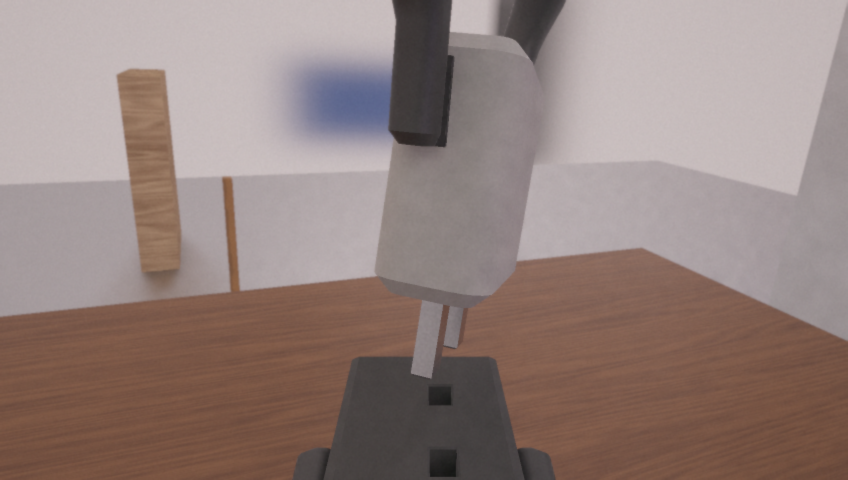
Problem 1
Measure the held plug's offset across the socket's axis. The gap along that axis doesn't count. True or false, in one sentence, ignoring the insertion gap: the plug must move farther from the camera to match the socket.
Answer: False, it must not move farther from the camera.
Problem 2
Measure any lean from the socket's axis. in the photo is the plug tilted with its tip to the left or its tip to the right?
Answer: left
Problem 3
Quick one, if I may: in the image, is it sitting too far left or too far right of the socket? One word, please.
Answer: left
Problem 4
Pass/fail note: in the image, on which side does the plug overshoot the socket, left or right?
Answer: Left
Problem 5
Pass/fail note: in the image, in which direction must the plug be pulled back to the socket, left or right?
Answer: Right
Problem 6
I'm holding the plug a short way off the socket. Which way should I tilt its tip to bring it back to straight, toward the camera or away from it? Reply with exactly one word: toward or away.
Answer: away
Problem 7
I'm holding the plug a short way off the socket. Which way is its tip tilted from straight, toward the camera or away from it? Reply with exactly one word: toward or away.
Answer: toward
